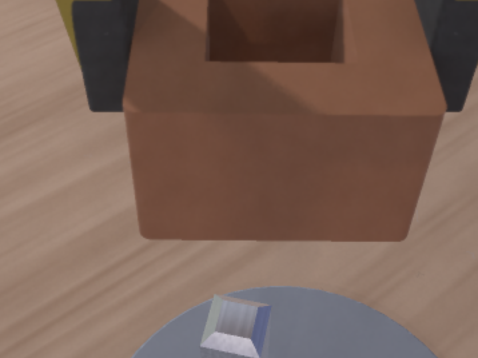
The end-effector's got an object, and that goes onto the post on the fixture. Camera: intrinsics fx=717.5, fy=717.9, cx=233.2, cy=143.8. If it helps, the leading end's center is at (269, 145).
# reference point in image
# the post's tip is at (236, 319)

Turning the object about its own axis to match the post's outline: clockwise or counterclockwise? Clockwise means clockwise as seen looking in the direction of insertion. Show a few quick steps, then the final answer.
Across its leading end, its midline runs from (149, 144) to (388, 146)
Matched to the post, that would run from (154, 125) to (390, 166)
So it's rolled about 13° counterclockwise
Answer: clockwise
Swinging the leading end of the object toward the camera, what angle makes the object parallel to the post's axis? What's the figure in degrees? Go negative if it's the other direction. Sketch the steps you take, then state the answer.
Leading end at (269, 145)
20 mm back along its center line: (278, 17)
If it were straight, that would be at (275, 20)
The difference has a component of 3.5 px away from the camera
At about 5.64 px/mm, that's 3.5 / 5.64 = 0.6 mm
Its top leans asin(0.6 / 20) = 2° that way, so its leading end points toward the camera
Answer: -2
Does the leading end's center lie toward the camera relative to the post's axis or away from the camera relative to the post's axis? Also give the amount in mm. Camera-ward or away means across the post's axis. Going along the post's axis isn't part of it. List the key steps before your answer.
Leading end at (269, 145), post at (236, 319)
Gap along the axis ≈ 36.7 mm
Pushed straight on, it lands at (261, 294)
Its miss has a component of 25.5 px away from the camera
Scale that way ≈ 5.39 px/mm
Offset = 25.5 / 5.39 = 4.7 mm
Answer: away, 4.7 mm
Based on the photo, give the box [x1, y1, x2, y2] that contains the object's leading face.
[137, 67, 409, 243]
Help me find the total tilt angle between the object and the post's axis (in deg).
2 degrees
